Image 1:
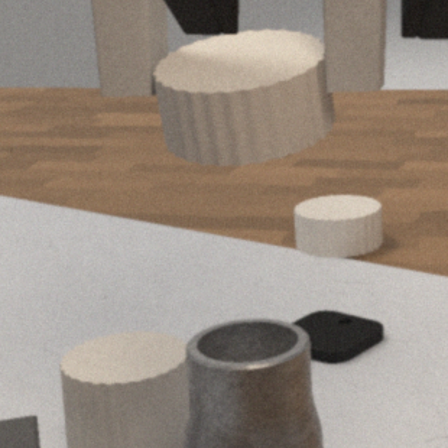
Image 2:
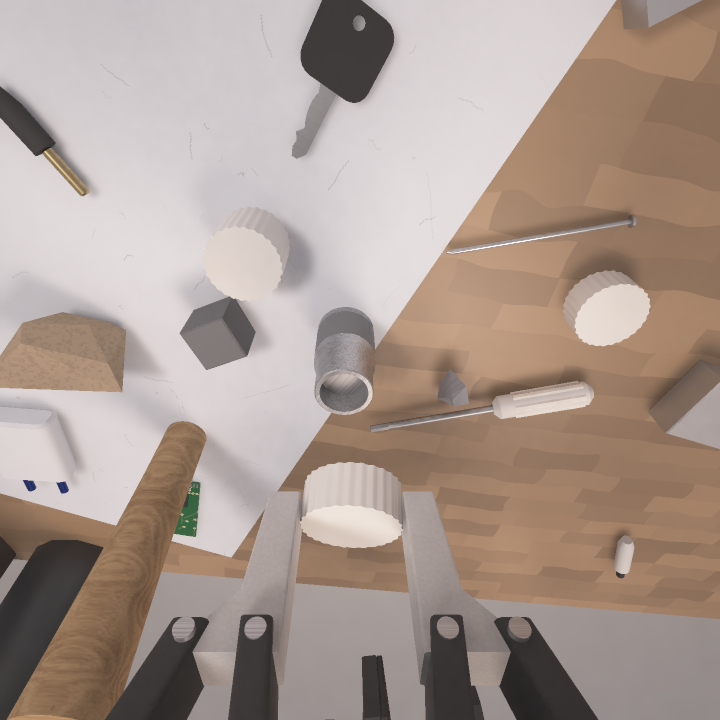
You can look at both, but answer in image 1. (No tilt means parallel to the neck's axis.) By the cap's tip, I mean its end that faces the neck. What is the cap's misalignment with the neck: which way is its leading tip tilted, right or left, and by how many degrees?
Right, 5 degrees
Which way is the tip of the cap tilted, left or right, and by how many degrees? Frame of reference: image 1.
Right, 5 degrees
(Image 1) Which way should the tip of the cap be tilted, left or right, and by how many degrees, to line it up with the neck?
Left, 5 degrees
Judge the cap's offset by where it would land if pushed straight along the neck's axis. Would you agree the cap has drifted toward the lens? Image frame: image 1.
Yes
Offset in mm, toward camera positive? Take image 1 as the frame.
4.4 mm
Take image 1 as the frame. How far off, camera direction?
4.4 mm too close to the camera.
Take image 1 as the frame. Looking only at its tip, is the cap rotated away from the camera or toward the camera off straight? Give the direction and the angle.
Away from the camera, 10°
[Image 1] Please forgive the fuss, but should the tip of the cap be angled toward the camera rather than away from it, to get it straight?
Yes
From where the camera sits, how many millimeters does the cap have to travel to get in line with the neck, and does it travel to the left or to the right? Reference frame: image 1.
2.9 mm, to the left
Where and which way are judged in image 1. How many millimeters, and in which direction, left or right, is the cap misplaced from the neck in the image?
2.9 mm, right
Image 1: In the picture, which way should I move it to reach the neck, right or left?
left
